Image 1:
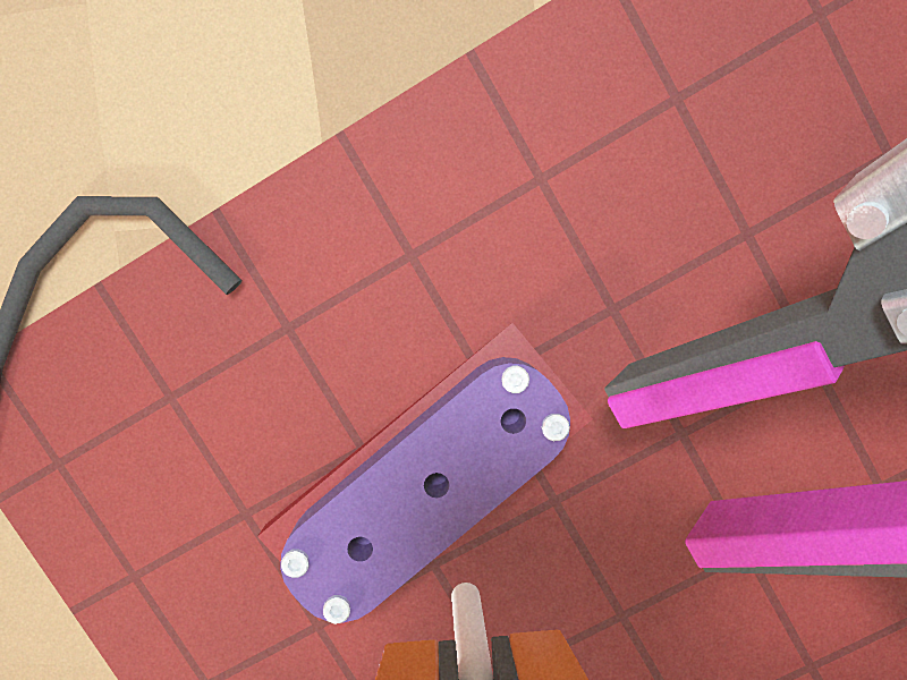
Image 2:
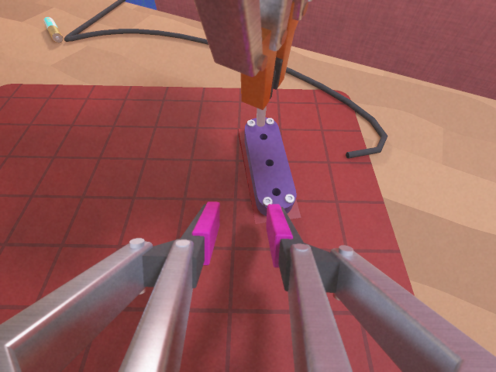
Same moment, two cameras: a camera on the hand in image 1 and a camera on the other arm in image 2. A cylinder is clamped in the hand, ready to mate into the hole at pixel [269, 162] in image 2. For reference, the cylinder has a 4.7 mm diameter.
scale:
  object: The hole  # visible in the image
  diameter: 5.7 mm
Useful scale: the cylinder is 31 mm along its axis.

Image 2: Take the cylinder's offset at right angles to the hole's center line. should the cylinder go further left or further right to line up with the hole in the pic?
further right
